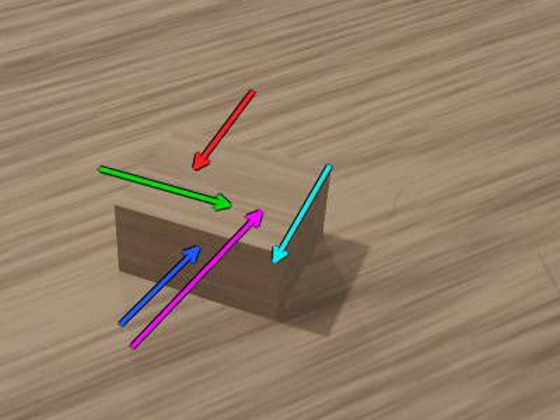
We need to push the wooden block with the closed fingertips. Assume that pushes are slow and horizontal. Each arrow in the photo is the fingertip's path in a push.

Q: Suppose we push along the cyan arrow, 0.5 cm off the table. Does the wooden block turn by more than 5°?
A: Yes
